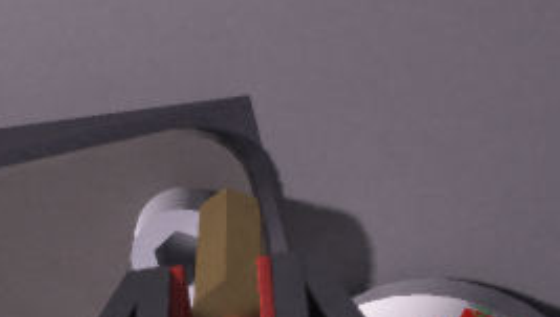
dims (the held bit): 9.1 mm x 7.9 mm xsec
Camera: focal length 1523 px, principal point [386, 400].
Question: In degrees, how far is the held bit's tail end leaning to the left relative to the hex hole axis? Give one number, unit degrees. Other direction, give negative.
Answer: 0

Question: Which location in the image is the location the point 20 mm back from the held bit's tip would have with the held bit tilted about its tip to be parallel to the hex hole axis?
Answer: [231, 266]

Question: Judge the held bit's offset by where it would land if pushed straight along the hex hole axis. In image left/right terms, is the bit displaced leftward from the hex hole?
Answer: No

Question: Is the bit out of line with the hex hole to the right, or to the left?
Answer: right

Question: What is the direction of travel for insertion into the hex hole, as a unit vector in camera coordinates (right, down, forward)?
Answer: [-0.09, -0.41, 0.91]

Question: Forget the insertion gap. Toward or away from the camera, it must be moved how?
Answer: Away from the camera

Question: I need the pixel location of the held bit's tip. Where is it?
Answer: [231, 217]

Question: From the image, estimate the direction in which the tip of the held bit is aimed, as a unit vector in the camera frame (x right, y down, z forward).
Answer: [-0.09, -0.41, 0.91]

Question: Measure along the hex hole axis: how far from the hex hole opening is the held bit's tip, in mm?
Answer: 27 mm

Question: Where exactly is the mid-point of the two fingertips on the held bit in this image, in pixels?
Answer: [228, 307]

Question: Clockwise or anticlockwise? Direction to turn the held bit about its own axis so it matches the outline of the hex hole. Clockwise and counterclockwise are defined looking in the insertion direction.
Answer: Anticlockwise

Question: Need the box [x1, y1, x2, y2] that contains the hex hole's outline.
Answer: [154, 231, 212, 285]

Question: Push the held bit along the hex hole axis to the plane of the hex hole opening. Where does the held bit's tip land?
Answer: [231, 163]

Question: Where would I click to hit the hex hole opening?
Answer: [183, 259]
